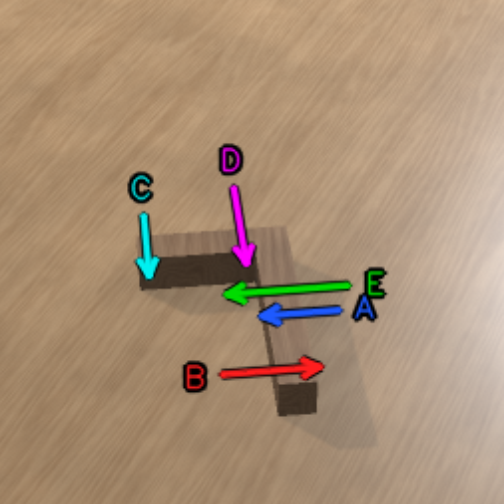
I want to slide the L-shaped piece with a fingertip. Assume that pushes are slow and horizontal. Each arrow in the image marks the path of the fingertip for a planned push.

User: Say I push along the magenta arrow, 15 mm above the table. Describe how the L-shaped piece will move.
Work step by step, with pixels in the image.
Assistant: The push goes from (233, 187) to (246, 263).
In the image, it goes mostly down.
The center of mass is at (251, 296). Projected to the push's height, it's at (251, 290).
The push's line passes through the center of mass.
Pushing down, through the center of mass, slides it with almost no turn.
Answer: It slides along with almost no turn.
